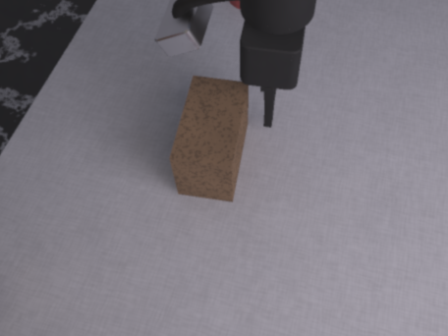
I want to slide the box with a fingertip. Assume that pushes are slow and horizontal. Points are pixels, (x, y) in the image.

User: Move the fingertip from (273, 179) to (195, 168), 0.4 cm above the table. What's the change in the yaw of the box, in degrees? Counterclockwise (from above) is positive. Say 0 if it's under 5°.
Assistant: -28
